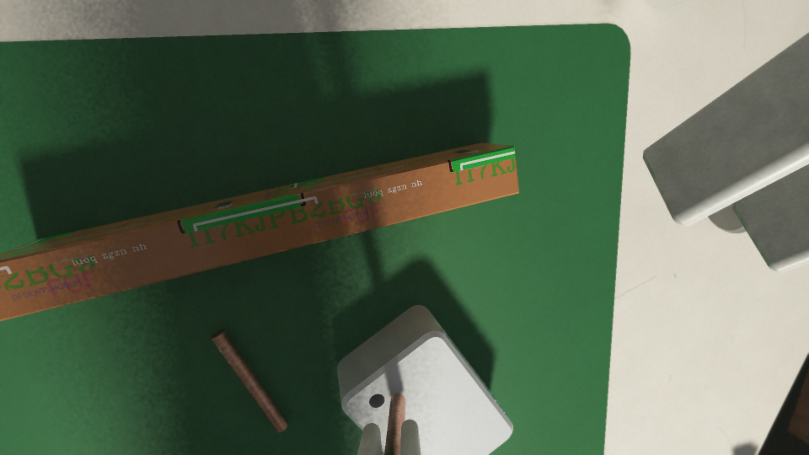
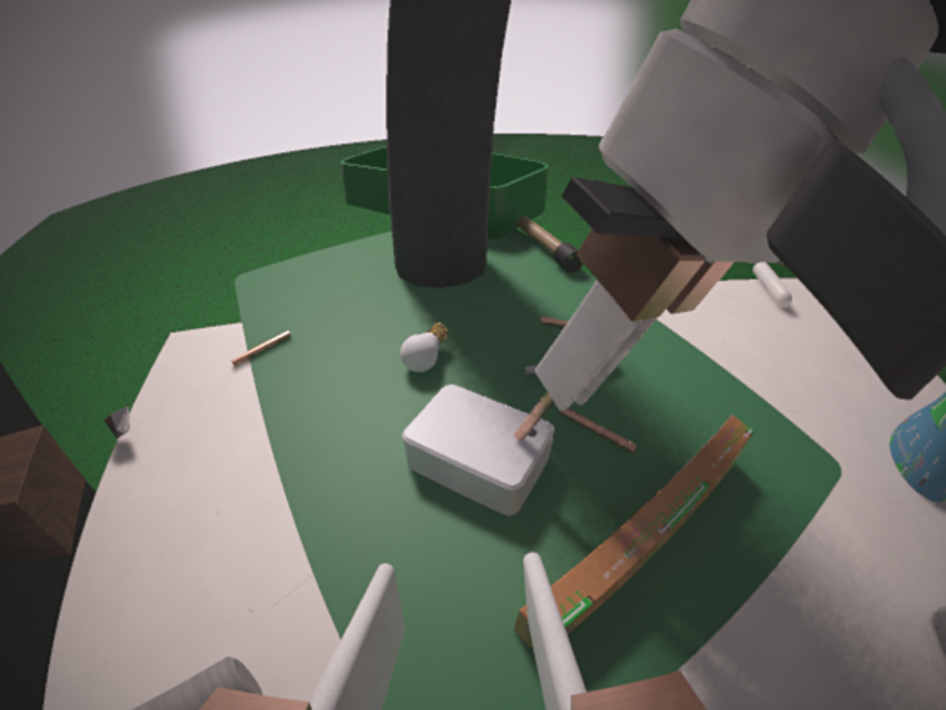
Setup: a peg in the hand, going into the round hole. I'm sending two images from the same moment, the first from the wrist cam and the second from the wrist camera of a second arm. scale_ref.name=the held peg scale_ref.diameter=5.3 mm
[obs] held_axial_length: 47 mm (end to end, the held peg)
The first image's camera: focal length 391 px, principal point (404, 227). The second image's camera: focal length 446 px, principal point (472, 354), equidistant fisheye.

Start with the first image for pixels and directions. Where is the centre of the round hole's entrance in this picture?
(377, 400)
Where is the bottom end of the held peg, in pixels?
(398, 400)
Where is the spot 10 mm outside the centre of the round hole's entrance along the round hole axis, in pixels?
(382, 421)
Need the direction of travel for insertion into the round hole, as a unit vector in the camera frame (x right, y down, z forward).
[-0.23, -0.24, 0.94]
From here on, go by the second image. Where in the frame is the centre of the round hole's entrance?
(531, 432)
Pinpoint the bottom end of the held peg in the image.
(519, 435)
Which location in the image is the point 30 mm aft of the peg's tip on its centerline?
(549, 398)
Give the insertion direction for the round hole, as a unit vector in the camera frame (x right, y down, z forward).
[0.00, 0.77, 0.63]
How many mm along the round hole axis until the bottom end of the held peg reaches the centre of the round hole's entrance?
2.0 mm
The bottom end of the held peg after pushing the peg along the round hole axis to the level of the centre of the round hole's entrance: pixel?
(519, 438)
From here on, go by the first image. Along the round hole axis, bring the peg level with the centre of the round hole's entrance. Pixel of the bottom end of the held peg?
(396, 396)
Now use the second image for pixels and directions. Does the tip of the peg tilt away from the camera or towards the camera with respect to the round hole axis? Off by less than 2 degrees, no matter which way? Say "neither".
Away
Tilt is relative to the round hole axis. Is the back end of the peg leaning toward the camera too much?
Yes
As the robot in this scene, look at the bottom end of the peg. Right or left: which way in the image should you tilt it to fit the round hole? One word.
right
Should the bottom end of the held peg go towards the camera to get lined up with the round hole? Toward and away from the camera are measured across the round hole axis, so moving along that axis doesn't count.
No
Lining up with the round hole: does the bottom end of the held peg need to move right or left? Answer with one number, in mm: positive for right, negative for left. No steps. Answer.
5.4
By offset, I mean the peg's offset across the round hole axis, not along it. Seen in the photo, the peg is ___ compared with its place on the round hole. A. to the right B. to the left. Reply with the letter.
B
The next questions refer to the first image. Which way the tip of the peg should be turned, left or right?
It should be turned to the left.
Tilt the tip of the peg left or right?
Left
